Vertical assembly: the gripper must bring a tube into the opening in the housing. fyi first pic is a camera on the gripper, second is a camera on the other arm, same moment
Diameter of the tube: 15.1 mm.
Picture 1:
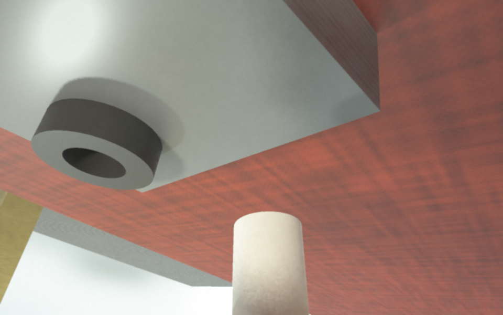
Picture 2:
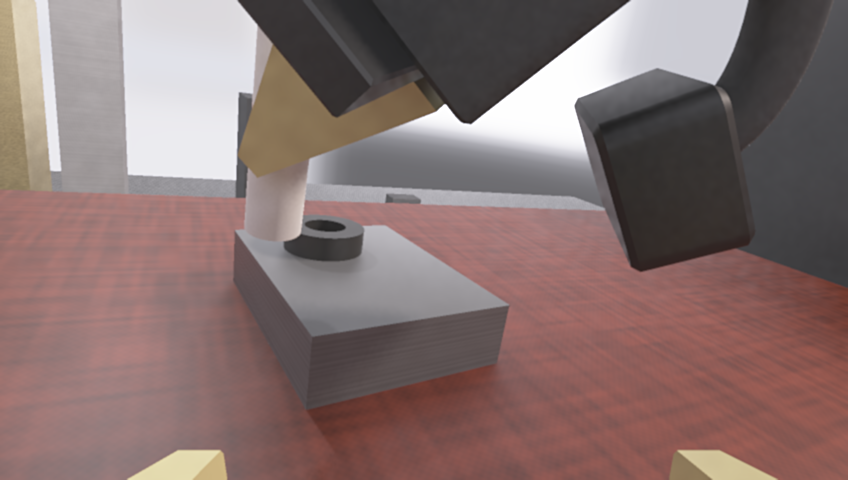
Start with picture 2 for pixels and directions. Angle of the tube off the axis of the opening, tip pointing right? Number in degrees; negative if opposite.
-2
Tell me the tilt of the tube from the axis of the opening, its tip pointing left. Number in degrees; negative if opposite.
2
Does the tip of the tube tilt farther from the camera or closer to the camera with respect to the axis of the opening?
farther
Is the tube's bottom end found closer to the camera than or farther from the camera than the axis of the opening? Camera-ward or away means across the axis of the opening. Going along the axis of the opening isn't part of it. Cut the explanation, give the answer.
closer
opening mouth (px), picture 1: (94, 164)
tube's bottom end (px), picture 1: (267, 227)
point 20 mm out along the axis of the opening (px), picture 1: (63, 242)
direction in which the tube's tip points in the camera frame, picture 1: [0.00, -0.81, 0.58]
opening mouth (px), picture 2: (325, 225)
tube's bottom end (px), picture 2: (273, 228)
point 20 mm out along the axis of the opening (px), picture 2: (329, 172)
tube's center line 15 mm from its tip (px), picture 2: (277, 178)
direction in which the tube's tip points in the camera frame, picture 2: [-0.22, 0.88, 0.43]
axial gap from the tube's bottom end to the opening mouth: 10.5 mm
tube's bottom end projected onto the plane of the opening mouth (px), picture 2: (271, 263)
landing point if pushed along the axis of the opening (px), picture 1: (272, 184)
